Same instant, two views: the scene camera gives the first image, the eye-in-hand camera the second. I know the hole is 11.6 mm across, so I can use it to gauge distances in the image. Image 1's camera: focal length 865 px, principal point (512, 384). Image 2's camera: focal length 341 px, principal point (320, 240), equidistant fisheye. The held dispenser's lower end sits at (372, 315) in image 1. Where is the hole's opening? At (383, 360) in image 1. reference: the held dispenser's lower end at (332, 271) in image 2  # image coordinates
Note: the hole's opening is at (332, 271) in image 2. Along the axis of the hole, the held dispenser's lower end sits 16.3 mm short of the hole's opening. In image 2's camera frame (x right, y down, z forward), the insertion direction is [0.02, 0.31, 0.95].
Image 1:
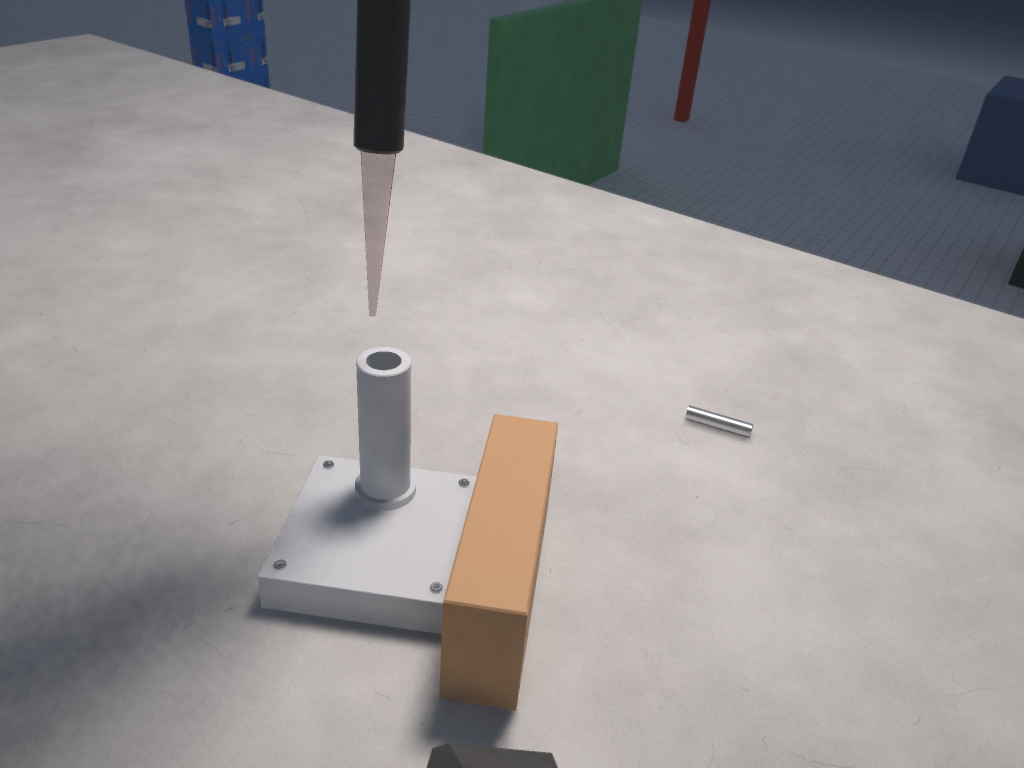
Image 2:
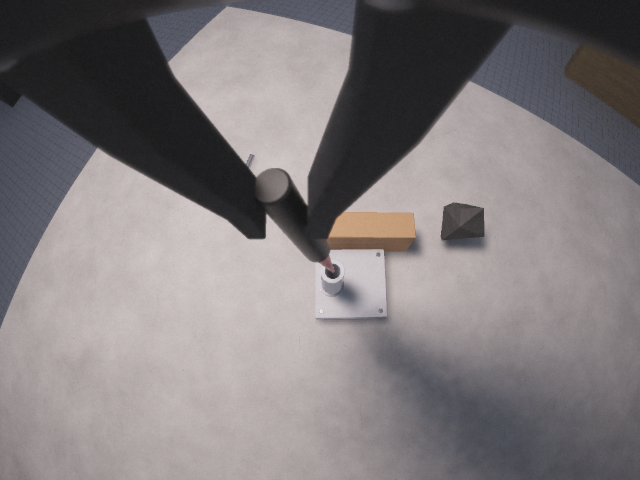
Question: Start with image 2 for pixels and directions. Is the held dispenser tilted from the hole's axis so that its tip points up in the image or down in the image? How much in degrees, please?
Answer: 0°

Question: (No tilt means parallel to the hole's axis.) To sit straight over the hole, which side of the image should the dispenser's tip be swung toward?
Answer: Left

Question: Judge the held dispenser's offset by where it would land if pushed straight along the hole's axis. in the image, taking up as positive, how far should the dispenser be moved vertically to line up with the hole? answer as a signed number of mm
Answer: +4 mm

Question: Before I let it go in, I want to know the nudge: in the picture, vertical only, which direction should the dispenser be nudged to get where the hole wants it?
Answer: Up
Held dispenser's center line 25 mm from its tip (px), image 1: (375, 237)
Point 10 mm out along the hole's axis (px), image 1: (383, 334)
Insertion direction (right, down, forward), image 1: [-0.07, 0.83, 0.55]
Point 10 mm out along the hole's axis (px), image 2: (332, 268)
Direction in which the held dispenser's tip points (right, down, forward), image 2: [0.20, 0.31, 0.93]
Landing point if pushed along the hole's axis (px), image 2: (332, 275)
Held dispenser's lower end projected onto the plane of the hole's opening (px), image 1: (373, 359)
